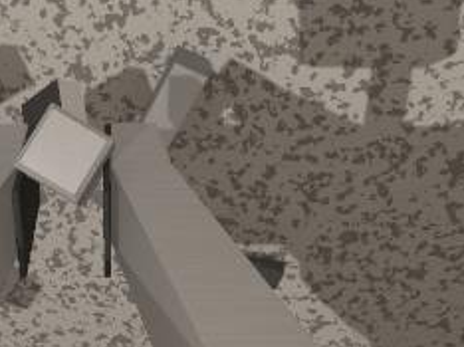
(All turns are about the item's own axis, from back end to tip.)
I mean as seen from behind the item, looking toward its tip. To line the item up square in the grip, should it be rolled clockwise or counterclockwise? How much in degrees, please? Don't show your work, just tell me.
Counterclockwise, 31.1 degrees

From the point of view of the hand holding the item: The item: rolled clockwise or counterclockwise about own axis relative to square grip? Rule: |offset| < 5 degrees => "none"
Clockwise

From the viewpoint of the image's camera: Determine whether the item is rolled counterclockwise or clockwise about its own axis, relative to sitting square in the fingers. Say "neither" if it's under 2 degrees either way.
Clockwise

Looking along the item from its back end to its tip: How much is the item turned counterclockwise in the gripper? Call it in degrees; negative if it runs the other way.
-31.1
